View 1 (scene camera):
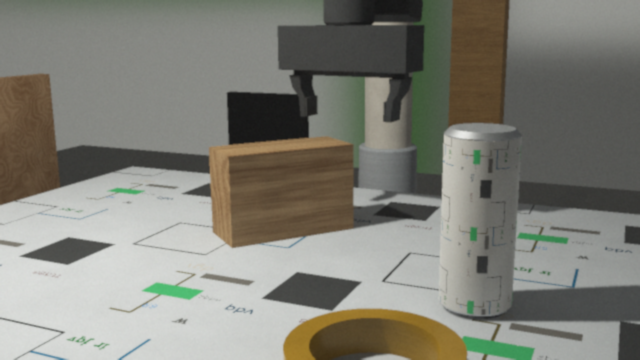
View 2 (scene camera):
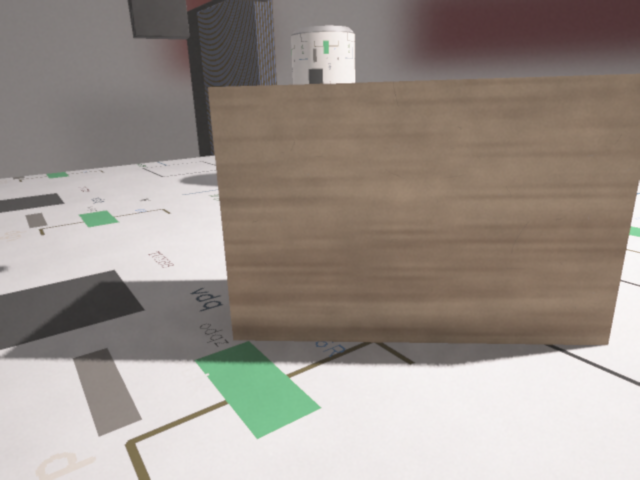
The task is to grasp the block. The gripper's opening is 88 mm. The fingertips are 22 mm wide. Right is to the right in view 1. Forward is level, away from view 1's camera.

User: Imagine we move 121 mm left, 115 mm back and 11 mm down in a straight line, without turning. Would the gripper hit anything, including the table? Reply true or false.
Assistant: false
